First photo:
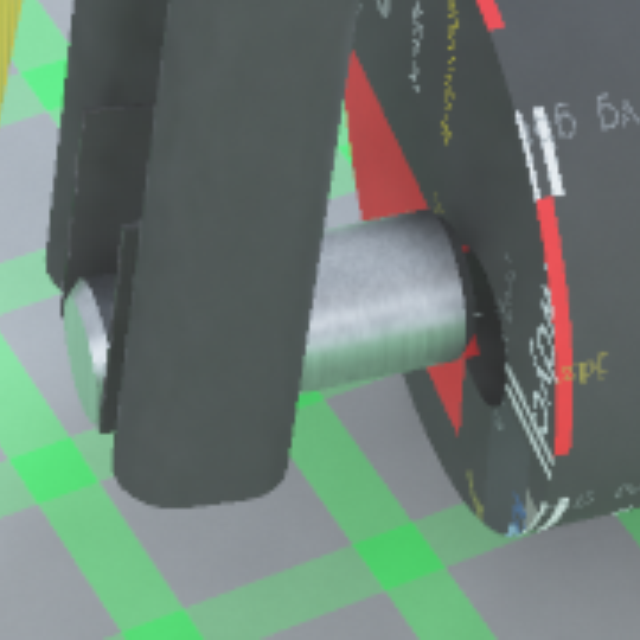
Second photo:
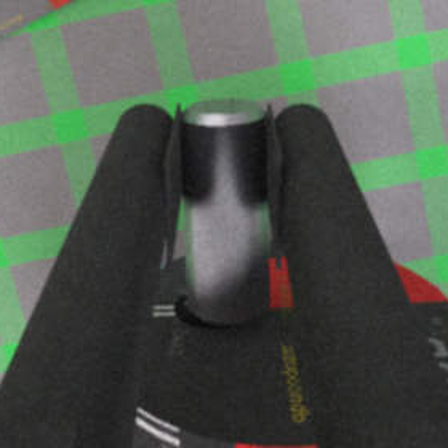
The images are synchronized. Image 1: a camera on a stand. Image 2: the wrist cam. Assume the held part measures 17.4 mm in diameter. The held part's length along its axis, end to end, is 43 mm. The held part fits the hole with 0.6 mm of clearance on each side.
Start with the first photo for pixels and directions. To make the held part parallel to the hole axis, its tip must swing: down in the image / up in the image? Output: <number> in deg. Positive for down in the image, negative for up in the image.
0
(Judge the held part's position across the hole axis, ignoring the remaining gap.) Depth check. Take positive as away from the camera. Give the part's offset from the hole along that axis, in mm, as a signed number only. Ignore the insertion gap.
-2
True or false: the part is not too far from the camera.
True
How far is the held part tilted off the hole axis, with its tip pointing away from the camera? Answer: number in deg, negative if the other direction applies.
-1
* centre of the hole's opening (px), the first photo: (478, 326)
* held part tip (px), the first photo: (455, 281)
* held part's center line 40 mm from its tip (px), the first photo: (110, 353)
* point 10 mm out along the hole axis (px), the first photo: (394, 344)
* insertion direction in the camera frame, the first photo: [0.94, -0.17, 0.29]
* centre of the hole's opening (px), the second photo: (216, 305)
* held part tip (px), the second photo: (229, 308)
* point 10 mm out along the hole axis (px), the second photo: (213, 262)
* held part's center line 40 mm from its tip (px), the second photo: (222, 122)
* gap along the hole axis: 2 mm
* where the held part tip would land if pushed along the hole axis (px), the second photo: (229, 317)
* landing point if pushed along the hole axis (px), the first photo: (472, 278)
